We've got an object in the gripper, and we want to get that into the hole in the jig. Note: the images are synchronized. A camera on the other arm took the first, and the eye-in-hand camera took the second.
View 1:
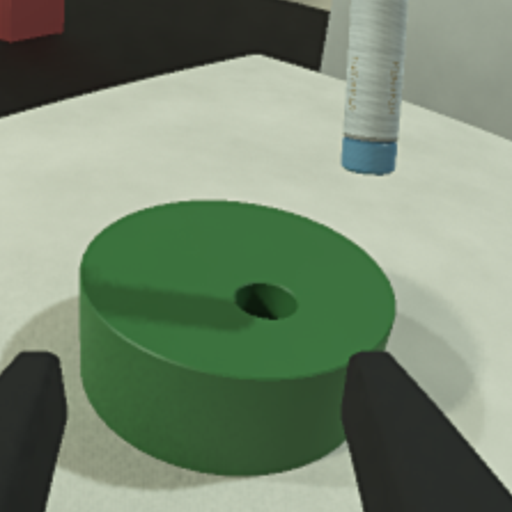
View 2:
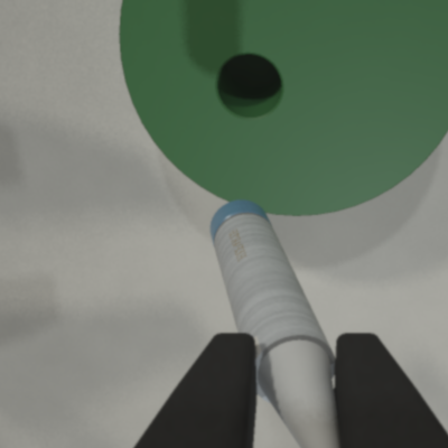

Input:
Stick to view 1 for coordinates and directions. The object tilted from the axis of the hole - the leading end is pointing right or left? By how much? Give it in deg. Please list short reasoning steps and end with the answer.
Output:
Leading end at [367, 170]
30 mm back along its center line: [376, 52]
If it were straight, that would be at [392, 57]
The difference has a component of 15.0 px left
At about 4.14 px/mm, that's 15.0 / 4.14 = 3.6 mm
Its tail end leans asin(3.6 / 30) = 7° that way, so its leading end points right
Final answer: Right, 7°
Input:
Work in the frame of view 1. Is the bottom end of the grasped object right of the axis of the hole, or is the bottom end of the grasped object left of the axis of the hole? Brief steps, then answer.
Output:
Leading end at [367, 170], hole at [266, 299]
Gap along the axis ≈ 43.0 mm
Pushed straight in, it lands at [334, 308]
Its miss has a component of 68.0 px right
Scale that way ≈ 3.53 px/mm
Offset = 68.0 / 3.53 = 19.3 mm
Final answer: Right
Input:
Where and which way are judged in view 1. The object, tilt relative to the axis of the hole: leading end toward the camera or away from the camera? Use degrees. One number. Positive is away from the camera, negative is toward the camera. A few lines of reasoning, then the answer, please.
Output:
If it were straight, the object would be seen about 68° from end-on
It's seen about 80° from end-on
Its tail end leans 80 - 68 = 12° away from the camera, so its leading end points toward the camera
Final answer: -12
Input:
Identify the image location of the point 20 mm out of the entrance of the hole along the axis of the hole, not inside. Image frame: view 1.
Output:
[277, 238]
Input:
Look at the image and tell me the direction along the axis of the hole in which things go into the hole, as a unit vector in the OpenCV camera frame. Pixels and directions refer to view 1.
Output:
[-0.10, 0.82, 0.56]
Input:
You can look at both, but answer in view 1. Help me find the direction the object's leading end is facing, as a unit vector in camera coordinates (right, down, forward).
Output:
[-0.03, 0.93, 0.35]
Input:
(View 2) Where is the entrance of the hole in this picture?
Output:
[249, 87]
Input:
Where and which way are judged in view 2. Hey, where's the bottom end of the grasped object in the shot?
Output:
[239, 225]
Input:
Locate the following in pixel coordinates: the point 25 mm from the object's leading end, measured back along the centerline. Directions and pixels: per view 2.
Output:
[257, 275]
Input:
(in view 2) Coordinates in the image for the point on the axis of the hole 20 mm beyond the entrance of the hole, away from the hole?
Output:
[244, 112]
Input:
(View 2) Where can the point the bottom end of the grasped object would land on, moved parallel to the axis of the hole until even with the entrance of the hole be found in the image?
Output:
[249, 153]
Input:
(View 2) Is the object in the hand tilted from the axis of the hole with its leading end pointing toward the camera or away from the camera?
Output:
Away
